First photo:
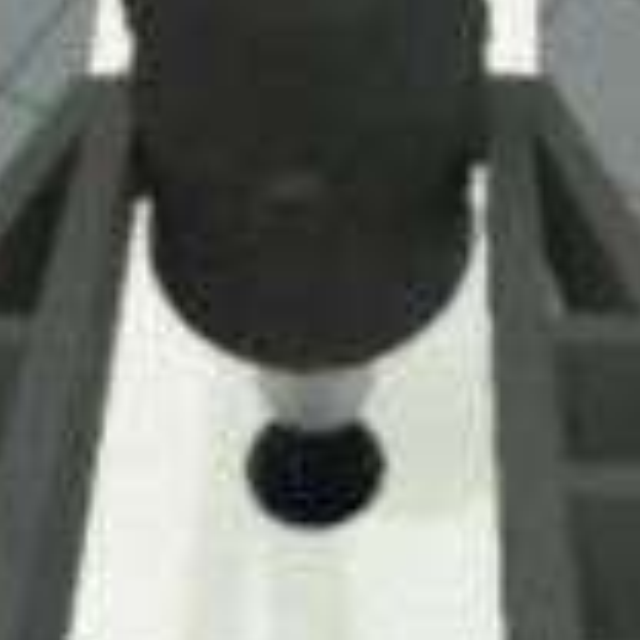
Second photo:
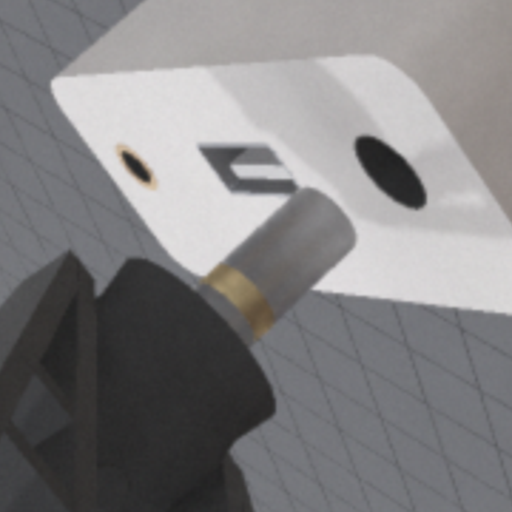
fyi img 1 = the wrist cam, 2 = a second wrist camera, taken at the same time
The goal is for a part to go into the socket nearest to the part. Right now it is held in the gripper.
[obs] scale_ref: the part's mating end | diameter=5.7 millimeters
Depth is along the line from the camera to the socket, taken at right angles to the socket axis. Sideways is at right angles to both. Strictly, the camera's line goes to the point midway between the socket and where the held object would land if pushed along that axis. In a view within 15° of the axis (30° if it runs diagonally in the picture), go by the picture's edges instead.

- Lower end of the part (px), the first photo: [315, 379]
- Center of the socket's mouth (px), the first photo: [315, 466]
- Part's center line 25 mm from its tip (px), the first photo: [305, 73]
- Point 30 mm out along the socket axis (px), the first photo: [299, 113]
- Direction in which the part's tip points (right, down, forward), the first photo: [-0.01, 0.64, 0.77]
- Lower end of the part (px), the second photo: [328, 216]
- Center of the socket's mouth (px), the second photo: [390, 172]
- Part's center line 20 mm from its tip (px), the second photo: [128, 405]
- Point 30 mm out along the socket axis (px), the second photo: [87, 461]
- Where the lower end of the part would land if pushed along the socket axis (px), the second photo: [375, 171]
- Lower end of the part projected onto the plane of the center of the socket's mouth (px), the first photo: [318, 431]

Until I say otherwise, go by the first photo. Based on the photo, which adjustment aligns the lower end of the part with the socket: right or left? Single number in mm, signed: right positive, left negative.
0

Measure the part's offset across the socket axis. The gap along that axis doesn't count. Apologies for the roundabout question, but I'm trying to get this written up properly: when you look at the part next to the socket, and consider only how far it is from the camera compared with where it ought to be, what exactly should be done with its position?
Move it closer to the camera

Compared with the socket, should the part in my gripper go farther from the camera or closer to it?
It should go closer to the camera.

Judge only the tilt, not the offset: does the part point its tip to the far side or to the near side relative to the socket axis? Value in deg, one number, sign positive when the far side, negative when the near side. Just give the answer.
0
